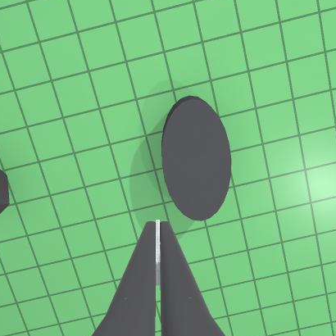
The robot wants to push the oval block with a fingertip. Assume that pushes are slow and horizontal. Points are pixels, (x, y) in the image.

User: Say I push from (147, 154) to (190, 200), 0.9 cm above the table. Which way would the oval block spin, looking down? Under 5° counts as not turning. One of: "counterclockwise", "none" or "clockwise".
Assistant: counterclockwise
